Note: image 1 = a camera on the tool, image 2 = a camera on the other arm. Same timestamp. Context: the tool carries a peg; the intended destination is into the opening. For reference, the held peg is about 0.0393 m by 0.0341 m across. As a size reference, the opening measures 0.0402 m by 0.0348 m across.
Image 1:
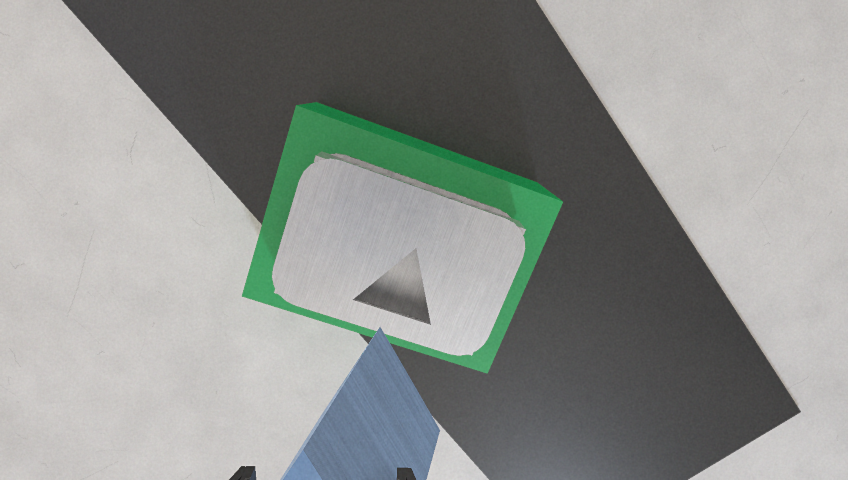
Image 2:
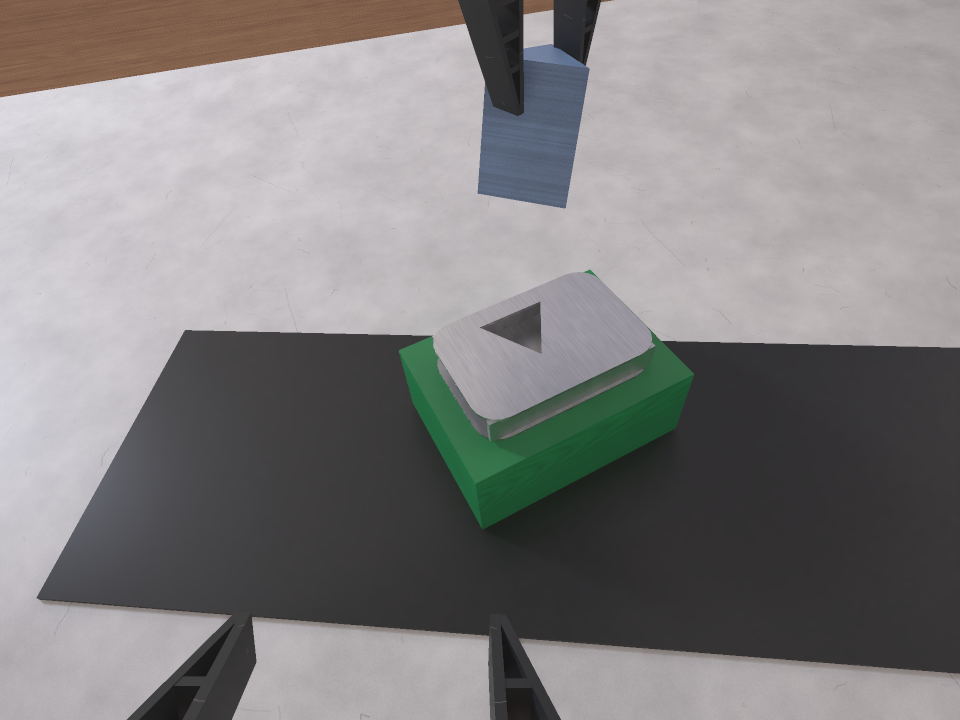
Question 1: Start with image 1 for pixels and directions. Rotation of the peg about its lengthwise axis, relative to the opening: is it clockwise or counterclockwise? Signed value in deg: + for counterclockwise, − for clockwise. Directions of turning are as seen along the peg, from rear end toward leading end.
18
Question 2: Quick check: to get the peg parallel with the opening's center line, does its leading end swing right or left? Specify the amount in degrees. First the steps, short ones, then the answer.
Leading end at (380, 390)
30 mm back along its center line: (348, 455)
If it were straight, that would be at (373, 454)
The difference has a component of 25.8 px left
At about 3.82 px/mm, that's 25.8 / 3.82 = 6.8 mm
Its rear end leans asin(6.8 / 30) = 13° that way, so its leading end points right
Answer: Left, 13°
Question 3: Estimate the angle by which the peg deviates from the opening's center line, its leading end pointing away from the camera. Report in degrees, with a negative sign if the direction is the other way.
-3
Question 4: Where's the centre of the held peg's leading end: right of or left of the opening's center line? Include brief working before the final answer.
Leading end at (380, 390), opening at (399, 291)
Gap along the axis ≈ 87.6 mm
Pushed straight in, it lands at (390, 288)
Its miss has a component of 9.5 px left
Scale that way ≈ 2.1 px/mm
Offset = 9.5 / 2.1 = 4.5 mm
Answer: Left
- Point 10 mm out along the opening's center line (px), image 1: (399, 299)
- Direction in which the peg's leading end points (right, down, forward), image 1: [0.21, -0.30, 0.93]
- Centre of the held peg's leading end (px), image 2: (525, 191)
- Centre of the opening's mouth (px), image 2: (520, 327)
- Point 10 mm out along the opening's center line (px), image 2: (520, 314)
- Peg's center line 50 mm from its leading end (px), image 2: (540, 70)
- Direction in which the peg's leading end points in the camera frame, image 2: [-0.07, 0.77, 0.64]
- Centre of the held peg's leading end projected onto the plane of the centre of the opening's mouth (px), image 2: (527, 323)
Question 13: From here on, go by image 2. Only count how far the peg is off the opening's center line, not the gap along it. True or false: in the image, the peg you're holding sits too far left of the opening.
False
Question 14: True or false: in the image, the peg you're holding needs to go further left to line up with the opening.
True
